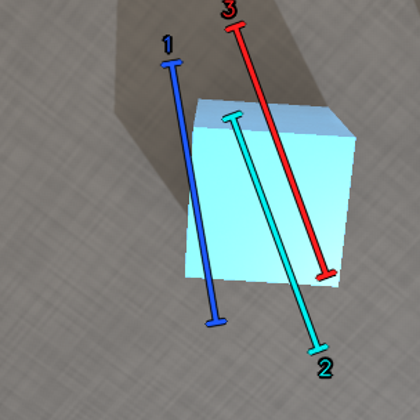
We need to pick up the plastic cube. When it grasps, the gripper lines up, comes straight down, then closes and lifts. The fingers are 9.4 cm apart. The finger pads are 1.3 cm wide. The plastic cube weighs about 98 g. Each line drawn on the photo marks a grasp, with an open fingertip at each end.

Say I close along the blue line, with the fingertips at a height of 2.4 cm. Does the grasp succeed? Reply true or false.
true
